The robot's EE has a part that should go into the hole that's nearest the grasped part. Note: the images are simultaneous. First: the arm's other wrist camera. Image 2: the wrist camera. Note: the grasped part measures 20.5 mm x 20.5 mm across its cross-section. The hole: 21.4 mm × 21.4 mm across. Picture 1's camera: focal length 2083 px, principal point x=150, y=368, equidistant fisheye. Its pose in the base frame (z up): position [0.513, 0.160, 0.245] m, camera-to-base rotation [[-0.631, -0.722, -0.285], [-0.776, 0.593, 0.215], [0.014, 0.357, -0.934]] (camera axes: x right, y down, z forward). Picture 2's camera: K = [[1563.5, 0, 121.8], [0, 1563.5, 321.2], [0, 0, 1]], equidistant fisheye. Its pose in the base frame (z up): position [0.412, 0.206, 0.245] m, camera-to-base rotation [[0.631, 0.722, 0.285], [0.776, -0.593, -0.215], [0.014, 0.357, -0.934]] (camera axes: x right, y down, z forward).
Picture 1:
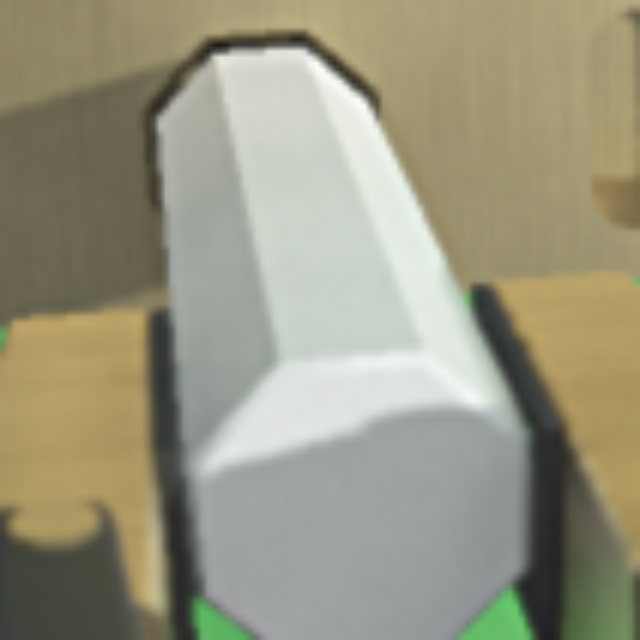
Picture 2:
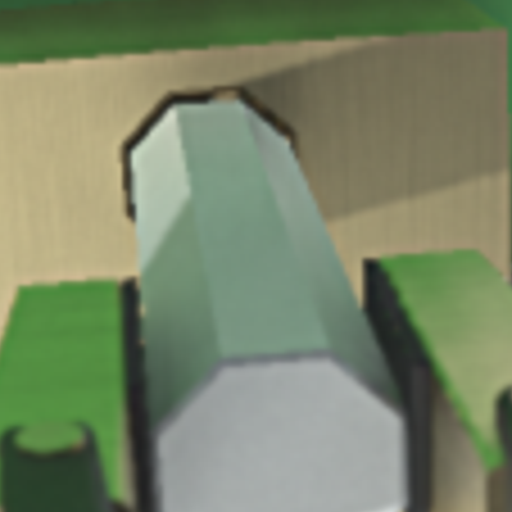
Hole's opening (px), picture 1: x=263, y=147
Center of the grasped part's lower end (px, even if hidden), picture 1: x=264, y=150
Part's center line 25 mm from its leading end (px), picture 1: x=284, y=224
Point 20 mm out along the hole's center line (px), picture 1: x=278, y=204
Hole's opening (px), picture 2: x=210, y=173
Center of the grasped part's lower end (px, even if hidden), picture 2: x=211, y=177
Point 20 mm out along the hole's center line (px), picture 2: x=222, y=218
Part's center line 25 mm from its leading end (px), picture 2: x=225, y=236
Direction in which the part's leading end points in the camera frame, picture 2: [-0.01, -0.36, 0.93]
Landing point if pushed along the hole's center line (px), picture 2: x=210, y=174
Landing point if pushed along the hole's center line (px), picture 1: x=263, y=146
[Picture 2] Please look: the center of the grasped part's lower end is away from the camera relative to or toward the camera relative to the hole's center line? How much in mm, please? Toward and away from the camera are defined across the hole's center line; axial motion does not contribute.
0.1 mm away
